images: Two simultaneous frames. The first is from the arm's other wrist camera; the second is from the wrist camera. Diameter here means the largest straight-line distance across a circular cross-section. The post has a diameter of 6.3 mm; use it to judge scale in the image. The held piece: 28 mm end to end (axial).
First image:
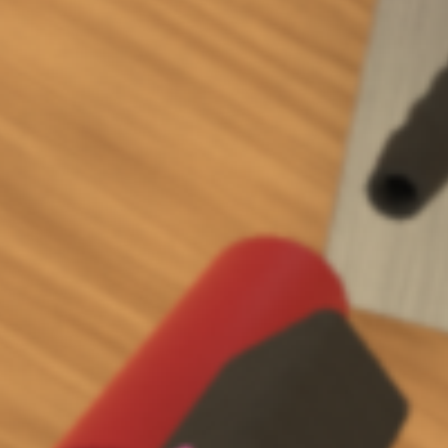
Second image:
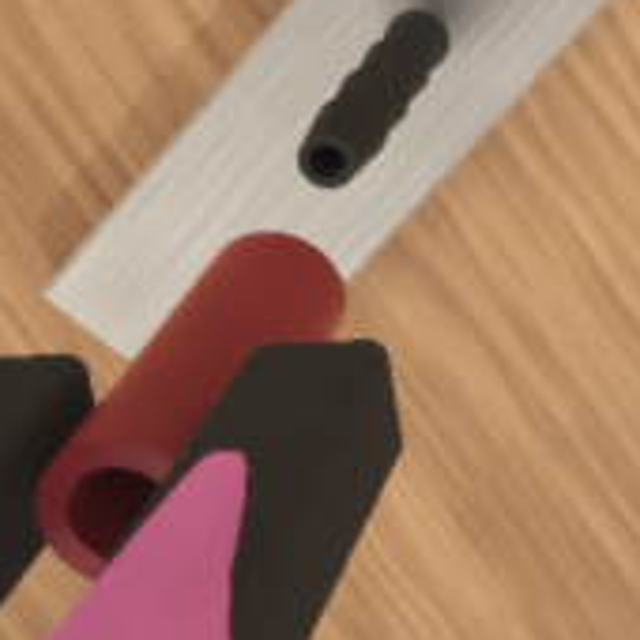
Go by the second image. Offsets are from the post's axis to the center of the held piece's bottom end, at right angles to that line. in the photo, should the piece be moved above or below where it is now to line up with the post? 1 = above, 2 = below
1
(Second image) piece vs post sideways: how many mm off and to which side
2.3 mm, right
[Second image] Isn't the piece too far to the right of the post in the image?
Yes
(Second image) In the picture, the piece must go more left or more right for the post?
More left
